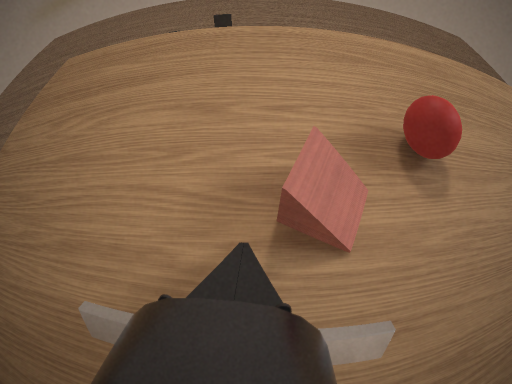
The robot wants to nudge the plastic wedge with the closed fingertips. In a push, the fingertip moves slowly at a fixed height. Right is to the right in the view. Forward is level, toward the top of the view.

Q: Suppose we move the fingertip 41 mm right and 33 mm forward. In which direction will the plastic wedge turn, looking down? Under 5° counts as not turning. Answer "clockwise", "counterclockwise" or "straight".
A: clockwise
